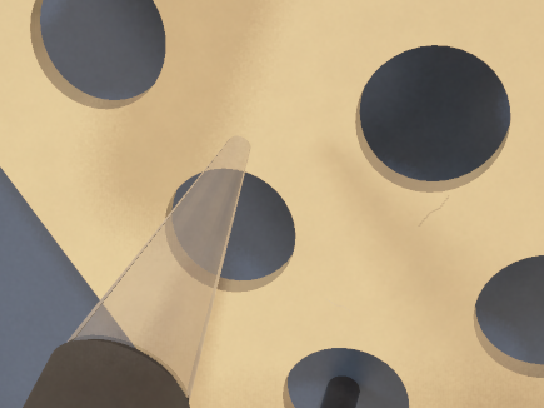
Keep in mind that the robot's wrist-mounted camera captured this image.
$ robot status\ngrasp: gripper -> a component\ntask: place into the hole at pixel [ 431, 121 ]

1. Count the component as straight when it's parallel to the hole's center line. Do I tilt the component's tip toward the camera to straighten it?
No.
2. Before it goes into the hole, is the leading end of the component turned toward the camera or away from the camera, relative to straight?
toward
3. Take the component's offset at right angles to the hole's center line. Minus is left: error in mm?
-16 mm
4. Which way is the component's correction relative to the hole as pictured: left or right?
Right
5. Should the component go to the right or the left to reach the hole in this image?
The right
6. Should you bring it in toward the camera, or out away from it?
In toward the camera
